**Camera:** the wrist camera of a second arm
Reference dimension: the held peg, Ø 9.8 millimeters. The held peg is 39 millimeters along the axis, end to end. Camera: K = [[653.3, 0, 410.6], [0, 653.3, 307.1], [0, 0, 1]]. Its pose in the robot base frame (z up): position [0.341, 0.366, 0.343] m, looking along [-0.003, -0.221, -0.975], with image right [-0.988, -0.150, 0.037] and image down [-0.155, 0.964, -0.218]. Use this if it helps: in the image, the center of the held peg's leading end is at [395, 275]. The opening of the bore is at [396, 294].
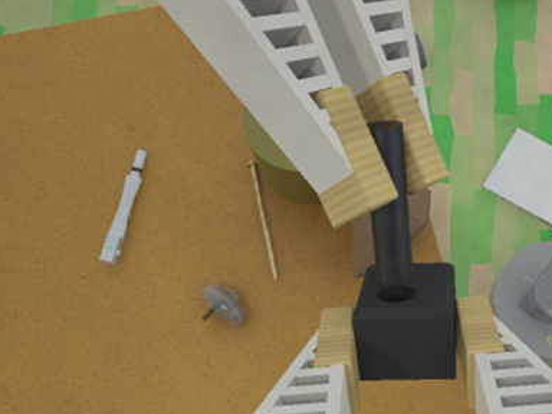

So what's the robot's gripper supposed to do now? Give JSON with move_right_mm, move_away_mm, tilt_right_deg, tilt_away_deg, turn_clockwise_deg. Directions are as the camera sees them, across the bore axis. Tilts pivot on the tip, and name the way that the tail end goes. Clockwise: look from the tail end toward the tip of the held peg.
{"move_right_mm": 0.0, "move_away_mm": -0.1, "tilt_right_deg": 0, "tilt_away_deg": 0, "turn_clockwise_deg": 0}
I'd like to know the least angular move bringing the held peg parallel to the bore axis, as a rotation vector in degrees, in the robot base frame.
[0, 0, 0]
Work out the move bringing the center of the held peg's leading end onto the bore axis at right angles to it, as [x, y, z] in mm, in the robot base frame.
[0.0, 0.0, 0.0]
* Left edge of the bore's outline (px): [377, 295]
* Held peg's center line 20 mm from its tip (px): [389, 203]
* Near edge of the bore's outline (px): [397, 302]
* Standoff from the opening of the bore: 5.4 mm
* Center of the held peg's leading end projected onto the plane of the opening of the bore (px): [396, 293]
